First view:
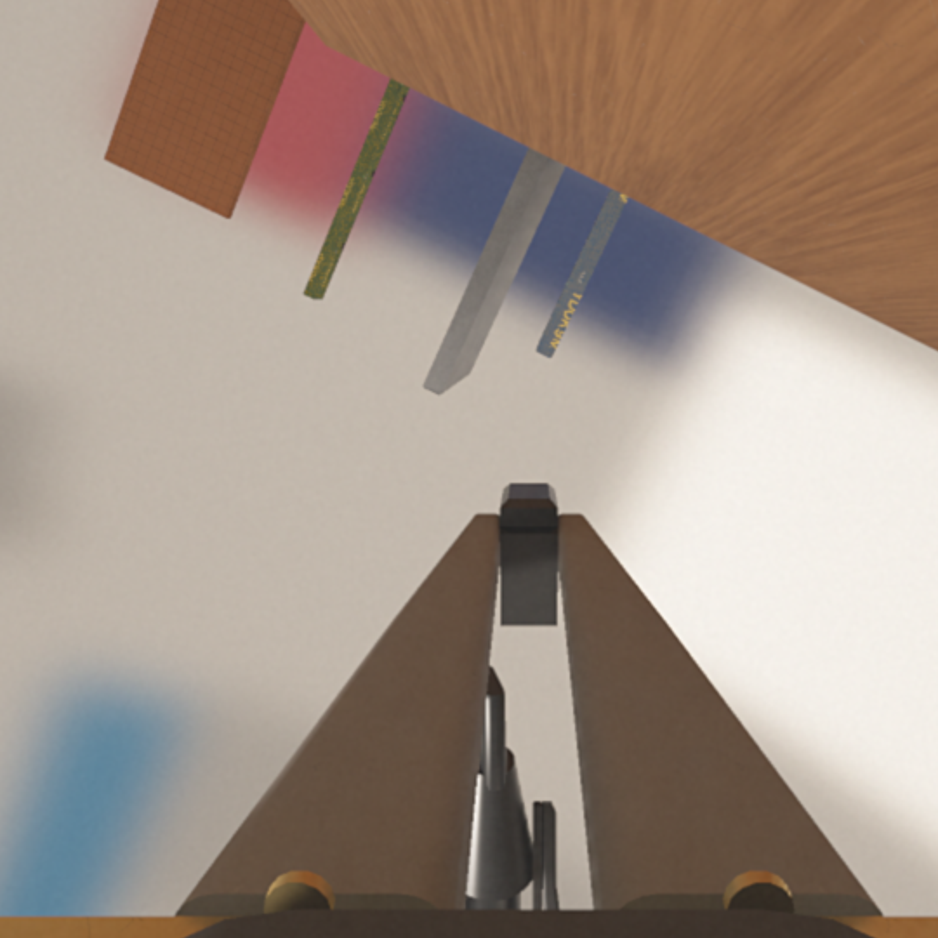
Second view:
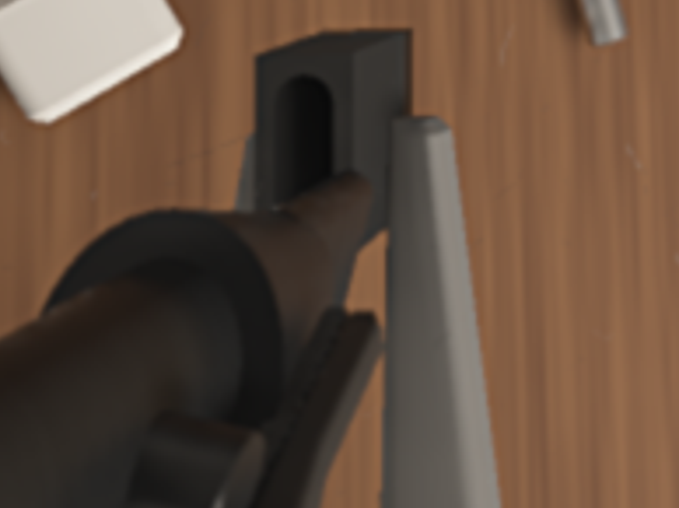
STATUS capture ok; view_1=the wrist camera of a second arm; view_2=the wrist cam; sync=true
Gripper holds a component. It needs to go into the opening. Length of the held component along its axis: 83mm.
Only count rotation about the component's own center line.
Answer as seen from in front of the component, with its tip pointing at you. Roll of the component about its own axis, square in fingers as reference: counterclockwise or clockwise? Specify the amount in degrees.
counterclockwise, 14°
